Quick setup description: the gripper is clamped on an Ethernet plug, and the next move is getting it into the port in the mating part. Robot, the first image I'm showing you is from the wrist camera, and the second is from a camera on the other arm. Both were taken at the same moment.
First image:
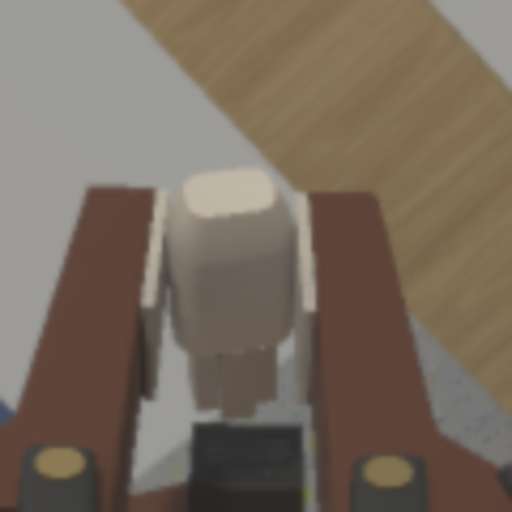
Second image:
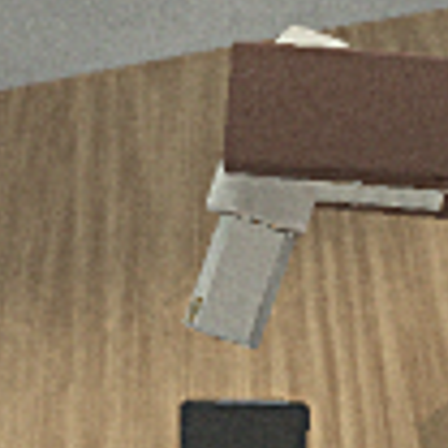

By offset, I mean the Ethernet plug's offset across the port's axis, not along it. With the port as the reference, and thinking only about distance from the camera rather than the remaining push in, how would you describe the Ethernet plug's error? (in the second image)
Closer to the camera than the target

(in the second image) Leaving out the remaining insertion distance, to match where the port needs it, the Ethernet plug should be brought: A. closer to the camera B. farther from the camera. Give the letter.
B

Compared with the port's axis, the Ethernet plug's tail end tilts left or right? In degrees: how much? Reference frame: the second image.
right, 18°

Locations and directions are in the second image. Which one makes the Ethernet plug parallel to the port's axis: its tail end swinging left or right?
left
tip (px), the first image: (232, 390)
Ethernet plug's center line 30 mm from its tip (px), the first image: (230, 246)
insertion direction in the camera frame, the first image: [-0.02, 0.97, 0.23]
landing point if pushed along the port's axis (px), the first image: (230, 436)
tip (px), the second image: (212, 335)
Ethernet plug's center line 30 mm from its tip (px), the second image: (291, 111)
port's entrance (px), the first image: (247, 453)
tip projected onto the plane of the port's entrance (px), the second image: (211, 400)
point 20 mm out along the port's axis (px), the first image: (251, 336)

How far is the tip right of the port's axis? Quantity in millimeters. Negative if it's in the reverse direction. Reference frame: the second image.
-4
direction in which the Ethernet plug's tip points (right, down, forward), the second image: [-0.33, 0.94, -0.04]
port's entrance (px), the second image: (245, 400)

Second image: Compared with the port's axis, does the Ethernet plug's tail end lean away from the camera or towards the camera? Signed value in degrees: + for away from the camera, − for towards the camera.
-2

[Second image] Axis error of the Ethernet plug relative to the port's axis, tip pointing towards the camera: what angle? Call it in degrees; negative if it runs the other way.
-2

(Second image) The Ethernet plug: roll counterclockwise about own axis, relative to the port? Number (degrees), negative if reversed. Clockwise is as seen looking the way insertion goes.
11

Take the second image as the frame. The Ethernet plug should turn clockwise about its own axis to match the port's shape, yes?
yes
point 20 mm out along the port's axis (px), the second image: (248, 243)

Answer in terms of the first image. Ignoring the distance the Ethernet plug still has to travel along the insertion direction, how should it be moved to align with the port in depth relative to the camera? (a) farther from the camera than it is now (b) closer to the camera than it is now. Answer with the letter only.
b
